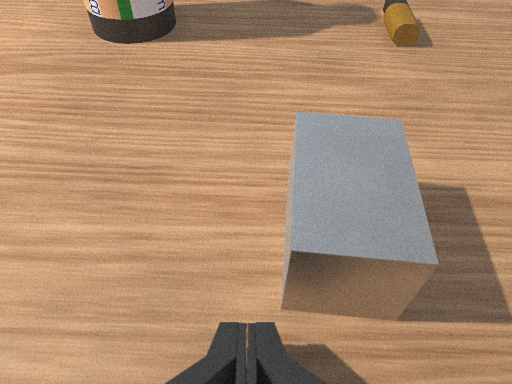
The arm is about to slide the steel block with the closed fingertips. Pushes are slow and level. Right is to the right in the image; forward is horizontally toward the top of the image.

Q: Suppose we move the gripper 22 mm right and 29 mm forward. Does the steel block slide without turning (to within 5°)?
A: Yes

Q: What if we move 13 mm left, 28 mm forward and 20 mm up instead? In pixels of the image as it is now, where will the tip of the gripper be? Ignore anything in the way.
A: (204, 226)
